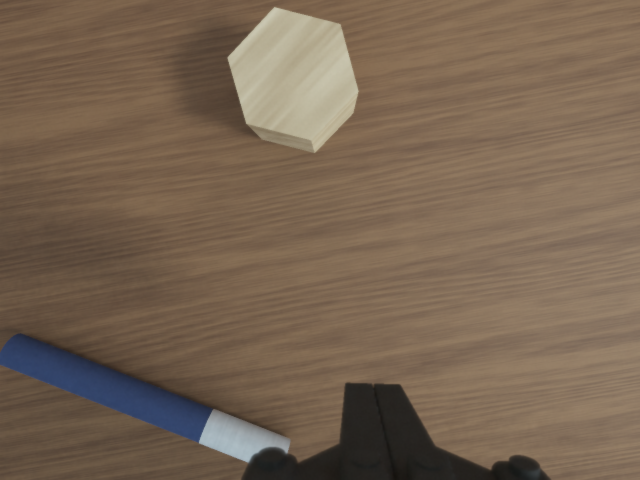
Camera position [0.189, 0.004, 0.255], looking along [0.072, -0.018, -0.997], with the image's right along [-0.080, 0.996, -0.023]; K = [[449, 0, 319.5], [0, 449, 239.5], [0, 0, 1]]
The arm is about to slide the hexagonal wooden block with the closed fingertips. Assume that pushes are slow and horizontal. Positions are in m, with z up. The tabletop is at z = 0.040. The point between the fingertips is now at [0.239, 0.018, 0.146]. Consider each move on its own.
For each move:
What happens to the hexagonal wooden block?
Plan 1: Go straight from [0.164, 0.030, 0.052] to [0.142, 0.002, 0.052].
It slides, and turns counterclockwise by about 15° (seen from above).
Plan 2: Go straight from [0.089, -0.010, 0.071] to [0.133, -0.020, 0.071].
It slides, and turns counterclockwise by about 15° (seen from above).
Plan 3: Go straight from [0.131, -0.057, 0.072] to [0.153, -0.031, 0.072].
It slides, and turns counterclockwise by about 25° (seen from above).
